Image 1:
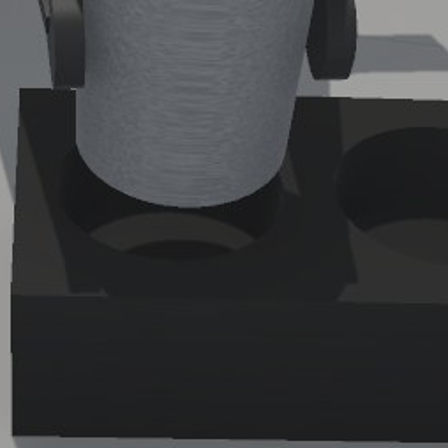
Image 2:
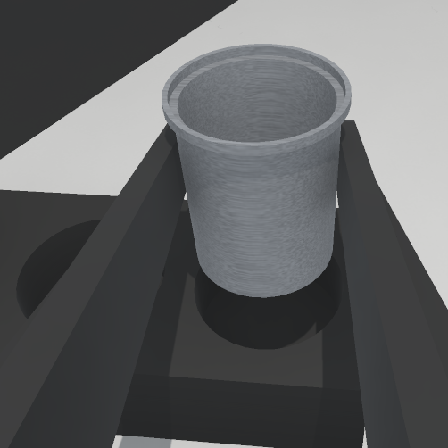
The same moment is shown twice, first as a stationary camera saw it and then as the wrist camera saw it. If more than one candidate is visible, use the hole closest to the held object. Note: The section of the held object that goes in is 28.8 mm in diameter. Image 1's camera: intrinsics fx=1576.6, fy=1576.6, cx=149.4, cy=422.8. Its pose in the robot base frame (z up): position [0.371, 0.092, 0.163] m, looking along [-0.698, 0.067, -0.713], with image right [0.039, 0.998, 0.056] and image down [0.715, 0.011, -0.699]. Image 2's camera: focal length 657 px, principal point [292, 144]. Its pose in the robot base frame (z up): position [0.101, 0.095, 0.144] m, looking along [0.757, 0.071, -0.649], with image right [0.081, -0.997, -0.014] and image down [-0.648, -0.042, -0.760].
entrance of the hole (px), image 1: [170, 186]
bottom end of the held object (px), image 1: [180, 137]
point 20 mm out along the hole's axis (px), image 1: [179, 65]
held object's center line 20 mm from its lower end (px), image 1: [192, 12]
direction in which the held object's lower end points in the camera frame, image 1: [-0.06, 0.65, 0.75]
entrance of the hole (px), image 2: [268, 283]
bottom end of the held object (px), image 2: [265, 244]
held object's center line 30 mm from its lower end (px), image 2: [259, 129]
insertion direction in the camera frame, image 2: [0.01, 0.76, 0.65]
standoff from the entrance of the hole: 10.2 mm
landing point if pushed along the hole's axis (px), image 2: [266, 274]
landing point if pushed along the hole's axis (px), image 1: [175, 197]
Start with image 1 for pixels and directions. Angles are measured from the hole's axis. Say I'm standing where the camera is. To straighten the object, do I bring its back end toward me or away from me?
Away
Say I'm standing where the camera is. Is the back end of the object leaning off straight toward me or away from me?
Toward
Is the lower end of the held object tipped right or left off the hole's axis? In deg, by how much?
left, 1°
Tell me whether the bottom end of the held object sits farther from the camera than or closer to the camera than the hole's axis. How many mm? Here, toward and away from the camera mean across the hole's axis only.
closer, 2.4 mm
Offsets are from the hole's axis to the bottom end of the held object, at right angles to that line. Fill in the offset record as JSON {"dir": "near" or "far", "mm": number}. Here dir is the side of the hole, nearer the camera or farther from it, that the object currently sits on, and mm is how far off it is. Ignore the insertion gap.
{"dir": "near", "mm": 2.4}
